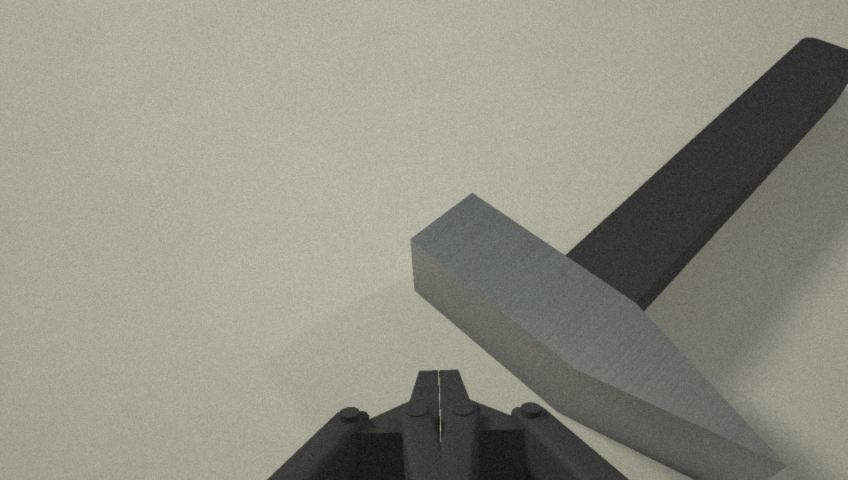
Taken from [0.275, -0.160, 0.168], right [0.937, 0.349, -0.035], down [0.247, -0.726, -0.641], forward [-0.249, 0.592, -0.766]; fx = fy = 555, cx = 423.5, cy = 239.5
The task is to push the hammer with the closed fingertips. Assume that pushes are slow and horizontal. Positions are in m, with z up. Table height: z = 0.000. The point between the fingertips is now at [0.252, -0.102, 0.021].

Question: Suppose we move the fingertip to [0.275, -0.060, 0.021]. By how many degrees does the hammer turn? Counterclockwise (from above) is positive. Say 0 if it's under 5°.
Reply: 0

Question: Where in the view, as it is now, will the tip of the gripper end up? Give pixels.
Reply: [552, 307]

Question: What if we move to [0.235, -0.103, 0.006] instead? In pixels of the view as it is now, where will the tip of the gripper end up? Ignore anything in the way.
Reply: [385, 413]

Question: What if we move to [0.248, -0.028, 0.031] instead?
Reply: [500, 195]

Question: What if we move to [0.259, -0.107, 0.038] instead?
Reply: [458, 407]
